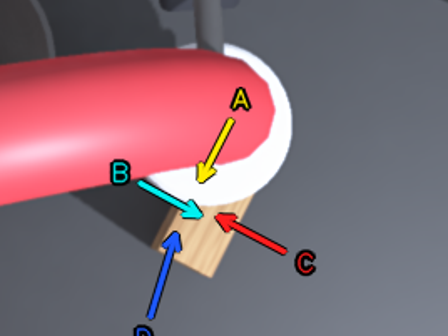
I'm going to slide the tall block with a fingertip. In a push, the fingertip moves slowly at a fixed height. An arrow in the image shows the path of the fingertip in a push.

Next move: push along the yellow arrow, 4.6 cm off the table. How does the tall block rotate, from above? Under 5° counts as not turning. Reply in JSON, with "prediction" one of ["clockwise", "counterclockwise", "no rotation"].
{"prediction": "counterclockwise"}
